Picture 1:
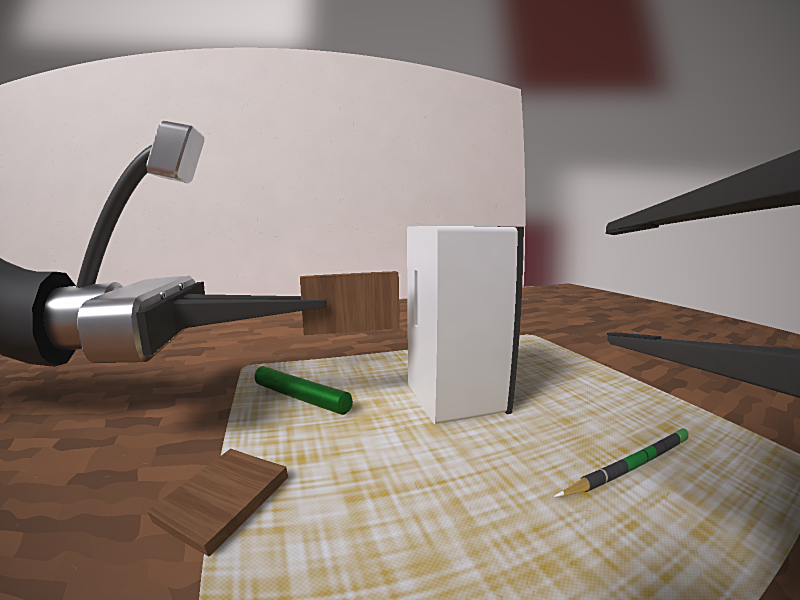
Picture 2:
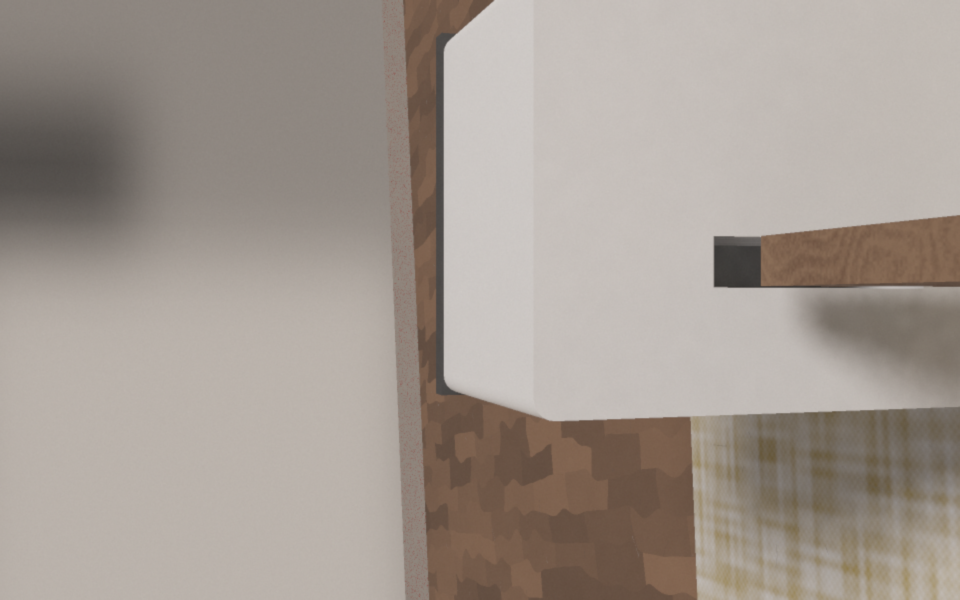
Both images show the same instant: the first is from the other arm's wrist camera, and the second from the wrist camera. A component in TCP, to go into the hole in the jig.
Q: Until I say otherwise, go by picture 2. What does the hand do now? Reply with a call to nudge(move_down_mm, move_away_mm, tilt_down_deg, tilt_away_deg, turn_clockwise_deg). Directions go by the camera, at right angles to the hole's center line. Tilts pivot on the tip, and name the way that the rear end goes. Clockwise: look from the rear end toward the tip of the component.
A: nudge(-0.3, 0.0, 0, 0, 0)
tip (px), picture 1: (398, 299)
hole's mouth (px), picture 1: (416, 298)
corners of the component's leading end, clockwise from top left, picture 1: (396, 271), (398, 272), (399, 328), (397, 325)
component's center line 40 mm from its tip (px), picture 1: (335, 303)
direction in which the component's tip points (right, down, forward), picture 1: [0.97, -0.06, 0.22]
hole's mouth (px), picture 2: (821, 263)
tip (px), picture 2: (872, 262)
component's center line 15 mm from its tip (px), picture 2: (948, 258)
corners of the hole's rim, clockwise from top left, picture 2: (713, 235), (923, 239), (923, 288), (713, 287)
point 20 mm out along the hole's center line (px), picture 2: (910, 258)
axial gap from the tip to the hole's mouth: 11.9 mm
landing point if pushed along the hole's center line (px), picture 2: (822, 264)
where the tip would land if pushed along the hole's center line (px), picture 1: (415, 298)
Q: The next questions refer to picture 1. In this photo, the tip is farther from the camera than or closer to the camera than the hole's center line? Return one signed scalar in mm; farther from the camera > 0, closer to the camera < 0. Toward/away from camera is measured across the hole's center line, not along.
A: +0.3
